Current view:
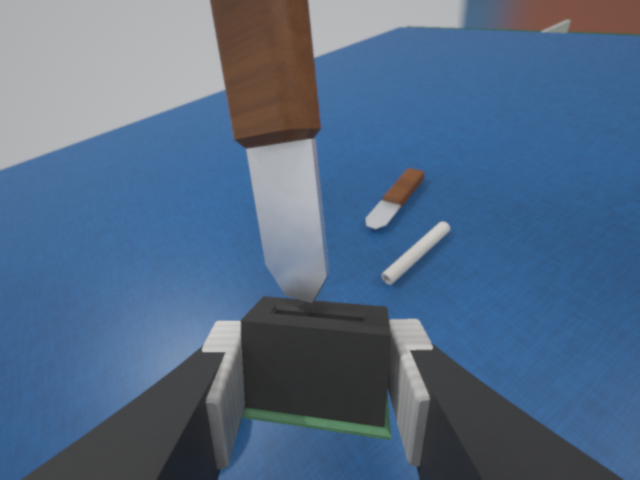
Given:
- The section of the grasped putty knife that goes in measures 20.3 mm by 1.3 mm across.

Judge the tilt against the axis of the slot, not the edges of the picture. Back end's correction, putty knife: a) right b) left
a
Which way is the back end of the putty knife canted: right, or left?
It's canted left.
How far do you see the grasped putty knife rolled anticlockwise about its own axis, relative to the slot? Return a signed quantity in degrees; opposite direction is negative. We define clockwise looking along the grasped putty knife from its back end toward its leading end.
-29
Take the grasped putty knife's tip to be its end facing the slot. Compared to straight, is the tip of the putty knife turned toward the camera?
No
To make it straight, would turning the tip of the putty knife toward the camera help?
Yes
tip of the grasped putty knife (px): [299, 298]
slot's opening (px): [318, 313]
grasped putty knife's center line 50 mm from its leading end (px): [269, 81]
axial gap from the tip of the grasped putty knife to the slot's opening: 4 mm
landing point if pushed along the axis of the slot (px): [299, 311]
